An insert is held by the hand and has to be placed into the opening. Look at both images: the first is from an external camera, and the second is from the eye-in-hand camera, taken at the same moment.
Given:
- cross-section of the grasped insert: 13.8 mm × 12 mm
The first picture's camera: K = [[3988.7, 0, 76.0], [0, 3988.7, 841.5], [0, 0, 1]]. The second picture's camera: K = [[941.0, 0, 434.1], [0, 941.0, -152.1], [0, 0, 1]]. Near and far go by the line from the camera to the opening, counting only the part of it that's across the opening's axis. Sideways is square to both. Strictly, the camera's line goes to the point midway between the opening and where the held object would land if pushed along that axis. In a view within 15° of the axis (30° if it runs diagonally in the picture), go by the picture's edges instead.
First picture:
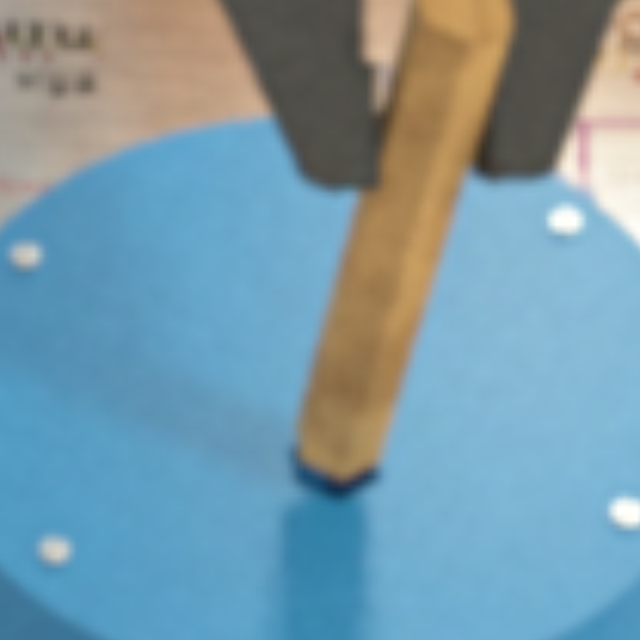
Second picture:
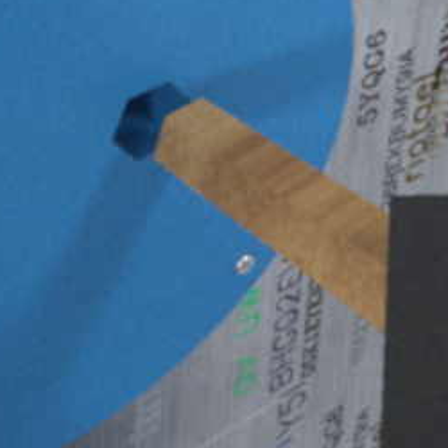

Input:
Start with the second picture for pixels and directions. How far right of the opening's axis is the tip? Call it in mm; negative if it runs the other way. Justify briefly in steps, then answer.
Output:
Tip at [189, 137], opening at [152, 121]
Gap along the axis ≈ 7.6 mm
Pushed straight in, it lands at [168, 115]
Its miss has a component of 15.0 px right
Scale that way ≈ 6.25 px/mm
Offset = 15.0 / 6.25 = 2.4 mm
Answer: +2.4

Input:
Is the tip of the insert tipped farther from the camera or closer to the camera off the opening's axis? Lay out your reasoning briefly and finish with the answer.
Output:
If it were straight, the insert would be seen about 45° from end-on
It's seen about 40° from end-on
Its rear end leans 45 - 40 = 5° closer to the camera, so its tip points farther from the camera
Answer: farther

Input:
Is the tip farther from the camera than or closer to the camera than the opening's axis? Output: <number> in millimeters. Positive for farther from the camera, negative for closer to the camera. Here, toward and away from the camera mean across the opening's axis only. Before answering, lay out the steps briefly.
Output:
The second picture: tip at [189, 137], opening at [152, 121]
The first picture: tip at [337, 442], opening at [334, 464]
Let g be the gap along the axis, d the offset away from the second picture's camera, and s the offset to the right in the second picture
s ≈ 2.4 mm
In the second picture it looks 6.3 mm out along the axis: 0.69 g + 0.73 d - 0.01 s = 6.3
In the first picture it looks 3.2 mm out along the axis: 0.68 g - 0.42 d - 0.6 s = 3.2
Solving: g = 7.7 mm, d = 1.4 mm
Answer: +1.4

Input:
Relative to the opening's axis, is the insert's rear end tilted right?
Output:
yes
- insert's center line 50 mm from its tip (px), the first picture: [405, 207]
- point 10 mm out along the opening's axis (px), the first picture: [337, 417]
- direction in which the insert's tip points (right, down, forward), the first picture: [-0.13, 0.56, 0.81]
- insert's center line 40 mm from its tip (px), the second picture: [343, 243]
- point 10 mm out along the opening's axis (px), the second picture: [181, 151]
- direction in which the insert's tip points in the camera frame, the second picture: [-0.71, -0.16, 0.69]
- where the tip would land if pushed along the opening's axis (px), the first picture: [335, 478]
